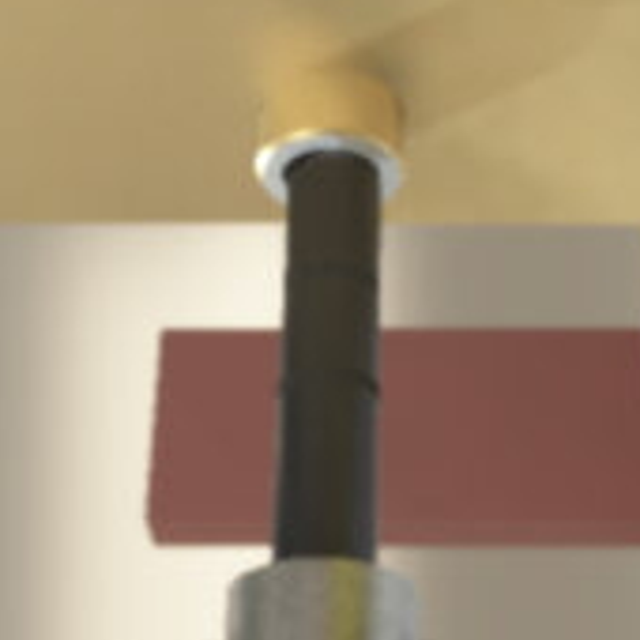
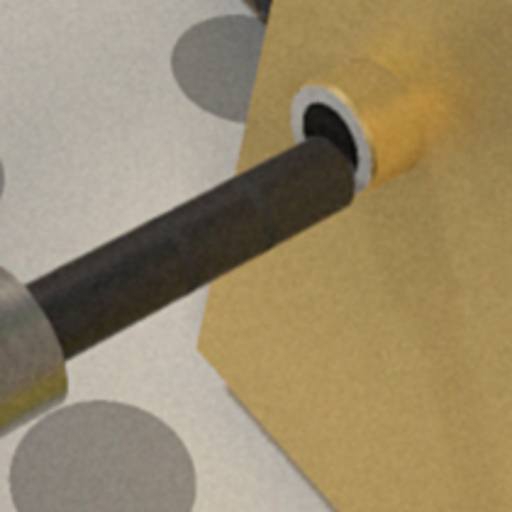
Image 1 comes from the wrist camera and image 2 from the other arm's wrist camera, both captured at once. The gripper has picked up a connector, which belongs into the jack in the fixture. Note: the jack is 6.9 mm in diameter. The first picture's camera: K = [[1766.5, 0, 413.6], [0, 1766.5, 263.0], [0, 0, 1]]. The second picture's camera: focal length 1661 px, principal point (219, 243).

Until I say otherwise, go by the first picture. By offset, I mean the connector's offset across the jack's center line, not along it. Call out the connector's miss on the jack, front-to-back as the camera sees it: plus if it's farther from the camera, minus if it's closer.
-2.3 mm
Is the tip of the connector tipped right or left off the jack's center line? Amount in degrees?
0°
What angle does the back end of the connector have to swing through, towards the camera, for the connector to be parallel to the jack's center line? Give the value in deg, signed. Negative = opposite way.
0
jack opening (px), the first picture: (331, 176)
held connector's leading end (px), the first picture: (334, 171)
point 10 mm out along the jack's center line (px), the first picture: (327, 301)
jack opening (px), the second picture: (330, 141)
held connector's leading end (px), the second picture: (336, 168)
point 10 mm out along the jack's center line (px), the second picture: (234, 191)
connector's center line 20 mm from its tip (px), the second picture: (135, 275)
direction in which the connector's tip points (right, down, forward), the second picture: [0.78, -0.42, 0.47]
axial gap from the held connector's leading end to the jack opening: 1.1 mm
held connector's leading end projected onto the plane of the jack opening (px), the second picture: (347, 162)
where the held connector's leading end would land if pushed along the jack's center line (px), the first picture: (335, 157)
